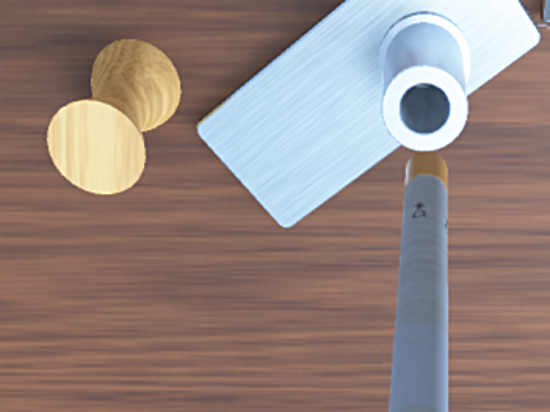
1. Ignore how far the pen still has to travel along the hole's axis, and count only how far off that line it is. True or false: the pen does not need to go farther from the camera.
False
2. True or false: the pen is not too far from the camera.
True
